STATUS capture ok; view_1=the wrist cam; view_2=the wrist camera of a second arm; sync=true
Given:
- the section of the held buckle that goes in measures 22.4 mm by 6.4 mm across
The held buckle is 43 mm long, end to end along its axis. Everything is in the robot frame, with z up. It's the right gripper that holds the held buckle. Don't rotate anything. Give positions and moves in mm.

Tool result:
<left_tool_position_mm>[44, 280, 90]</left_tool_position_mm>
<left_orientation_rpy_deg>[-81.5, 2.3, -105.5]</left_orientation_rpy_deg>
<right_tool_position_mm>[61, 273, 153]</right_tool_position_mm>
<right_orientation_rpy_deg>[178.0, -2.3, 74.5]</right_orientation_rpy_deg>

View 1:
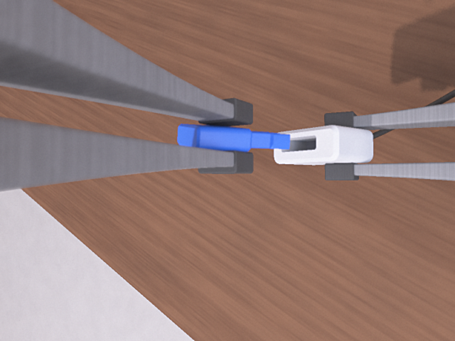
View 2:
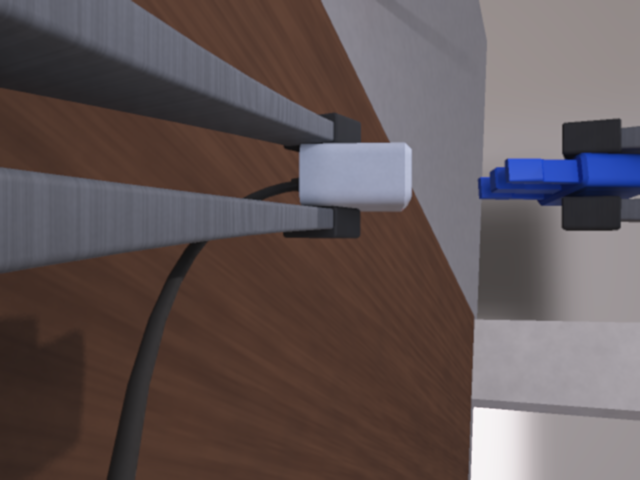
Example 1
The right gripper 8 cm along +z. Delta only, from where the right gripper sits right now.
[0, 0, 80]
